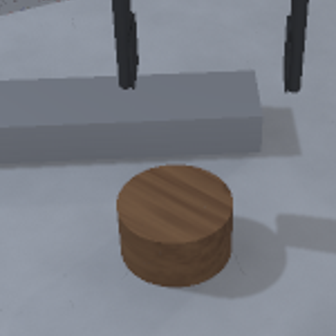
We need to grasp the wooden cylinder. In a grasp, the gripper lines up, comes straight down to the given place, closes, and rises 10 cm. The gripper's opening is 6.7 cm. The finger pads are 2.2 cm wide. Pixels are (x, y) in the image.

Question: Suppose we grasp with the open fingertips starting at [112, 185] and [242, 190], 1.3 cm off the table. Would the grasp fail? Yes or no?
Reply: Yes
